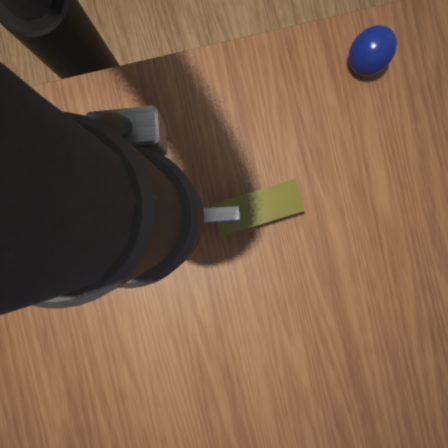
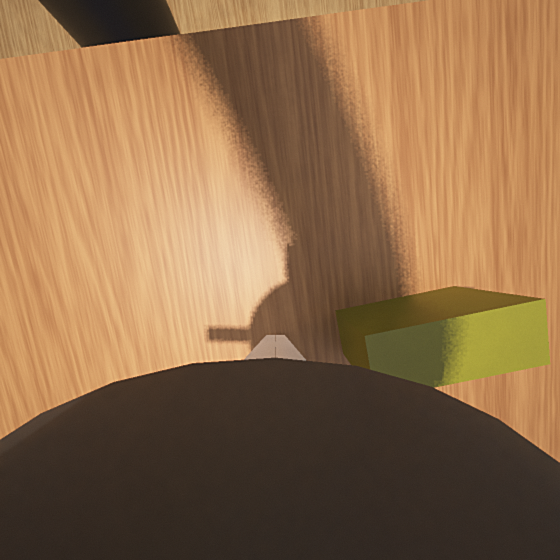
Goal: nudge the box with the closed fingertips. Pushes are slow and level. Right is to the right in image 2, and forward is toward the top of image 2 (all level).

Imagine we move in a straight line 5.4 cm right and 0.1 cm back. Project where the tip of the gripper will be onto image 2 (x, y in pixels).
(360, 341)

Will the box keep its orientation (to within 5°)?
Yes.
